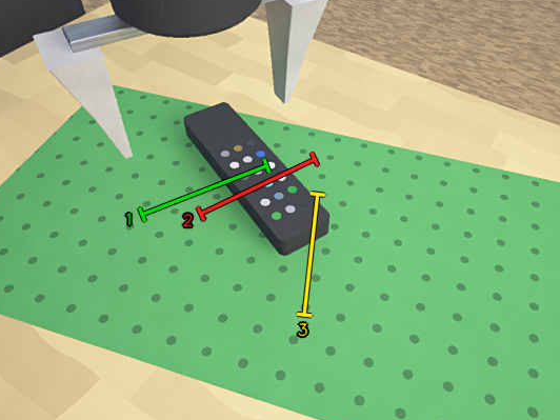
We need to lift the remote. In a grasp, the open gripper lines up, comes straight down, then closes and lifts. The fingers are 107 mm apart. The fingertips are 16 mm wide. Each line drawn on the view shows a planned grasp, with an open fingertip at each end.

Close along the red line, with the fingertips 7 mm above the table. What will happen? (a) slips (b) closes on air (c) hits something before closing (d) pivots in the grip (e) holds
e
